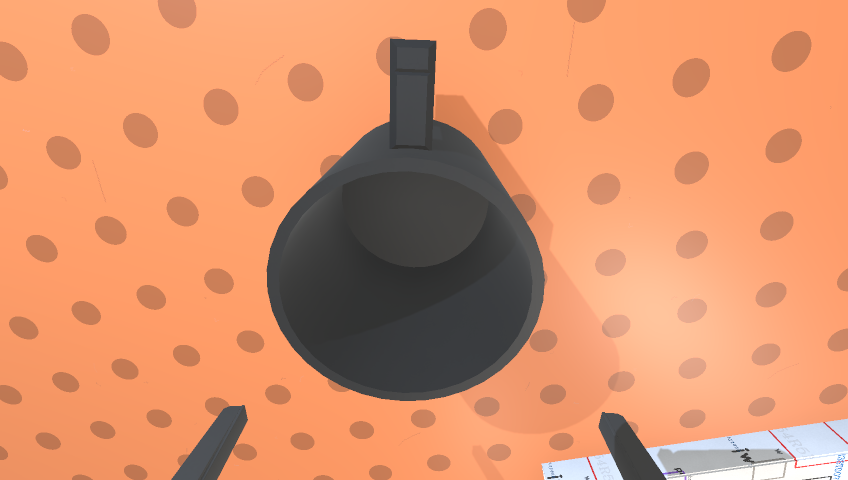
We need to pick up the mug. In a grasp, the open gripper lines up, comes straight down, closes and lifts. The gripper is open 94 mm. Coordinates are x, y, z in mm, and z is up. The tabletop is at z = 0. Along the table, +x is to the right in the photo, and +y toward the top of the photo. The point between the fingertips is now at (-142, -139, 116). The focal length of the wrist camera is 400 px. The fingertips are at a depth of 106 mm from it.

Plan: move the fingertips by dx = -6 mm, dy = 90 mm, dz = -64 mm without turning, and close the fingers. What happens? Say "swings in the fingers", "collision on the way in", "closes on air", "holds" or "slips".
holds
